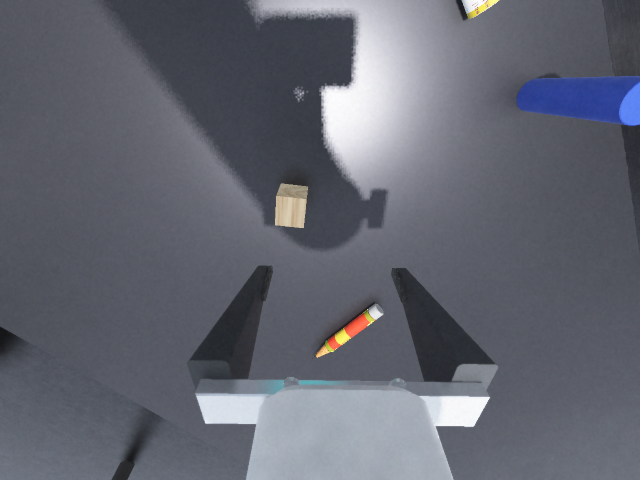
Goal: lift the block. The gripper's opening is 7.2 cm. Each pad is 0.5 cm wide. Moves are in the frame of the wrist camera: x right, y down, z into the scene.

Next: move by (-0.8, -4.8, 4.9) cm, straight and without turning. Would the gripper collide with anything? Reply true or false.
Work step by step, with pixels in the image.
Path of the gripper's tip: (332, 269) to (318, 202)
Height above the table: 11.4 cm to 4.8 cm
Nothing is in the way.
Answer: false

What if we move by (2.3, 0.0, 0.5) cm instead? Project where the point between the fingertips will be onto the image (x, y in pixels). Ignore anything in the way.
(368, 269)

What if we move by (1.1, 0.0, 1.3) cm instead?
(347, 267)

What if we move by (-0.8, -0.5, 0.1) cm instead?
(318, 261)

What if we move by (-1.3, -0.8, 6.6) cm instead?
(313, 252)
